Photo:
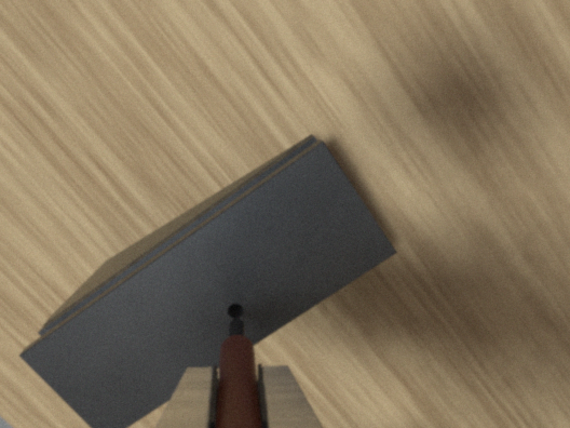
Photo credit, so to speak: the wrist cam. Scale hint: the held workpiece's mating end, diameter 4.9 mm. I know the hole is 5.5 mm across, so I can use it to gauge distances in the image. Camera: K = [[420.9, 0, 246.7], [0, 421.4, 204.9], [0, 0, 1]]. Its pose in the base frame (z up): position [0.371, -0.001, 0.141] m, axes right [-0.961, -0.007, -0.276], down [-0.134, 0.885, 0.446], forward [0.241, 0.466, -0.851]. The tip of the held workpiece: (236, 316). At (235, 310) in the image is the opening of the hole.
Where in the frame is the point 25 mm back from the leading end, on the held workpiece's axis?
(237, 355)
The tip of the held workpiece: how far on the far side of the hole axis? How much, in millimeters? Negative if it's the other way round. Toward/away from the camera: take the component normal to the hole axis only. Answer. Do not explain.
+0.8
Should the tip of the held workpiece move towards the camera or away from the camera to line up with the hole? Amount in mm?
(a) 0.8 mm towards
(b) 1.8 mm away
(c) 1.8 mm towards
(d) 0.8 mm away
a
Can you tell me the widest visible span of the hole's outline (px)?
16
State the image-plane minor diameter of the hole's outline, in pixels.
15
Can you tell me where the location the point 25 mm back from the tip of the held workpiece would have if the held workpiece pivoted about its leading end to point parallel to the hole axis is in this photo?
(237, 363)
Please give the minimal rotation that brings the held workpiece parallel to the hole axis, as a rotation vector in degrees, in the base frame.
[-6, 0, -2]
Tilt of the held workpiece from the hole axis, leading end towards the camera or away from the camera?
away
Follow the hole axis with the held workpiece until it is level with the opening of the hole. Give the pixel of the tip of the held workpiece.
(236, 313)
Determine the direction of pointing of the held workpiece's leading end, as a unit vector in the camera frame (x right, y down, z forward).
[-0.03, -0.15, 0.99]
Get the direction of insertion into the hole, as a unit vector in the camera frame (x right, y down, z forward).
[-0.03, -0.25, 0.97]
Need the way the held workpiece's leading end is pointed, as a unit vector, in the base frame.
[0.29, 0.33, -0.90]
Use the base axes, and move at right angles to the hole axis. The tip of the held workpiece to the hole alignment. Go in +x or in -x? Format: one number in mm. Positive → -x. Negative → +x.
-0.4
